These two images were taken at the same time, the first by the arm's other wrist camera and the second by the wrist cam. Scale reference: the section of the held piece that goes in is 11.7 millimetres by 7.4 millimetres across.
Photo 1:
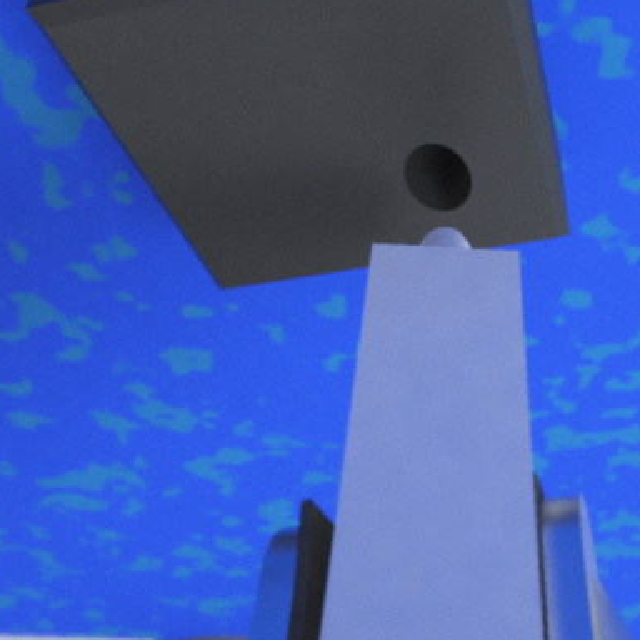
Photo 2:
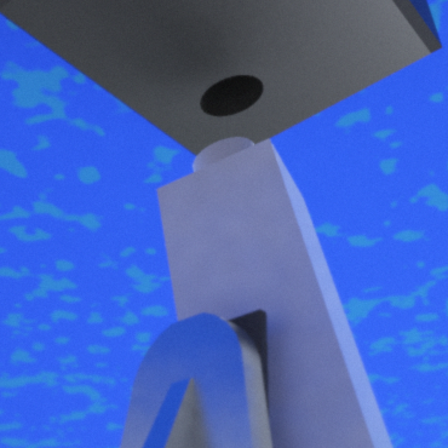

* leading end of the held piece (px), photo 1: x=443, y=260
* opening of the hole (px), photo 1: x=438, y=178
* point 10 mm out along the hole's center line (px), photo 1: x=438, y=233
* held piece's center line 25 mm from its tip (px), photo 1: x=438, y=403
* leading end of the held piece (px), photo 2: x=223, y=154
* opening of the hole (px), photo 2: x=231, y=96
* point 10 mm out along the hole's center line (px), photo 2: x=233, y=136
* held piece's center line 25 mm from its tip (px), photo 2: x=253, y=267
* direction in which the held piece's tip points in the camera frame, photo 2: [-0.24, -0.70, 0.67]
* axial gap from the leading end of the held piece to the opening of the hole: 1.27 cm
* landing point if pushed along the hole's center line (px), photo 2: x=221, y=102
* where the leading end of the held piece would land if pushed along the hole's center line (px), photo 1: x=443, y=190
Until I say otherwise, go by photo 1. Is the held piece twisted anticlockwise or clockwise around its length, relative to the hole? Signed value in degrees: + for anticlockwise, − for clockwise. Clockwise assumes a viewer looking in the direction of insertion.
-15.8
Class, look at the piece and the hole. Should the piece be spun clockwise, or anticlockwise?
anticlockwise
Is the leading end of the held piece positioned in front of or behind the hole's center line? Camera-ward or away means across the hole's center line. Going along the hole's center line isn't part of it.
behind
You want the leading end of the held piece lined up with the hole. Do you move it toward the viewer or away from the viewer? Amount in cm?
toward, 0.24 cm
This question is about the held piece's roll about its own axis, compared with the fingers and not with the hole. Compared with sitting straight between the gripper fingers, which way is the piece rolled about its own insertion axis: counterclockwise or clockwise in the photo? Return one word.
clockwise
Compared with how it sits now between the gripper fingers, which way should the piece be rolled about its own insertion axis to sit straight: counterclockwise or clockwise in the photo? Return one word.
counterclockwise
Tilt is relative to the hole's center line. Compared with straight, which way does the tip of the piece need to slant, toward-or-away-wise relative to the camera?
Toward the camera
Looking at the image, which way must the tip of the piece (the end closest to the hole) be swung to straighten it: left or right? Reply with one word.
left
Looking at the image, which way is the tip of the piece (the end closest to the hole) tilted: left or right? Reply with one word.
right
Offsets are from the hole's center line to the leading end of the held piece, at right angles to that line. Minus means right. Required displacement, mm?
0.7 mm
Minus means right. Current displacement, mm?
-0.7 mm
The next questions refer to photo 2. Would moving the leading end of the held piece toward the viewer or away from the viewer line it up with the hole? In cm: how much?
toward, 0.17 cm
